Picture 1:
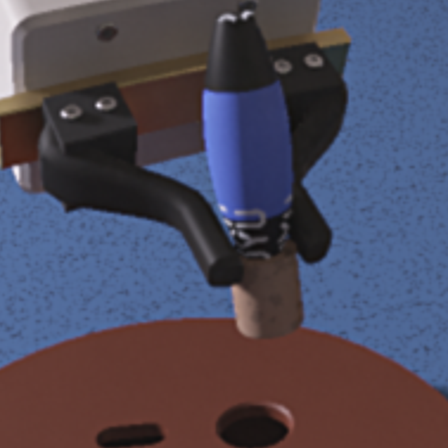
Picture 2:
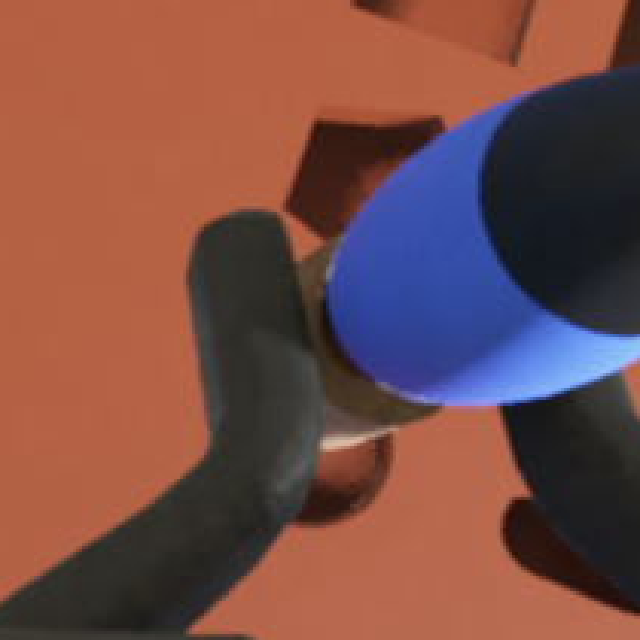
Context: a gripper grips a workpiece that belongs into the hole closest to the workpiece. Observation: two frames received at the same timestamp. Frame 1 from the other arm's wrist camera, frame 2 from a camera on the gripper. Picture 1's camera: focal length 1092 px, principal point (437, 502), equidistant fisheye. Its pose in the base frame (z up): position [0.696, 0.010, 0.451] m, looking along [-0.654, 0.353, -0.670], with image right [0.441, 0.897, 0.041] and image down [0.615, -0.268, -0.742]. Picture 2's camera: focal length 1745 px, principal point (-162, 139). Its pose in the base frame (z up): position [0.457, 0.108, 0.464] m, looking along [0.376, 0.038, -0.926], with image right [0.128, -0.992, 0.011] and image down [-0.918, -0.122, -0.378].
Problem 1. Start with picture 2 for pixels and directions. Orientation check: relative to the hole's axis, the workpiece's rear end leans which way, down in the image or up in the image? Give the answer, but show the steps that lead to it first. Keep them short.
Tip at (311, 361)
50 mm back along its center line: (571, 225)
If it were straight, that would be at (536, 140)
The difference has a component of 84.8 px down in the image
At about 16.32 px/mm, that's 84.8 / 16.32 = 5.2 mm
Its rear end leans asin(5.2 / 50) = 6° that way, so its tip points up in the image
Answer: Down
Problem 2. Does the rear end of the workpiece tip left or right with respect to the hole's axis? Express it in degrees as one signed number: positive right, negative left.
1
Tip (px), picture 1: (271, 323)
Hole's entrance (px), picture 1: (254, 424)
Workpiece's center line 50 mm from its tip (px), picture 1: (244, 106)
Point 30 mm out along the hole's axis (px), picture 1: (246, 316)
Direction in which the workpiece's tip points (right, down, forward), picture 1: [0.04, 0.79, 0.61]
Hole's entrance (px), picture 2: (300, 434)
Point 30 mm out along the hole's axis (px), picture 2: (393, 354)
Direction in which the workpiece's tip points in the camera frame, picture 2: [-0.04, 0.28, 0.96]
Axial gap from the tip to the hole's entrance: 26.4 mm
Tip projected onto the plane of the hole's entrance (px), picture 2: (241, 430)
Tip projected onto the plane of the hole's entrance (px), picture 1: (276, 417)
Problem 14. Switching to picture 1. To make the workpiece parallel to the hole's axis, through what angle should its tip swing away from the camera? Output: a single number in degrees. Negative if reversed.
5
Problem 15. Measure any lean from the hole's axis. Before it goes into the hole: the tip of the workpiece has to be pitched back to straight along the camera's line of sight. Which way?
Away from the lens
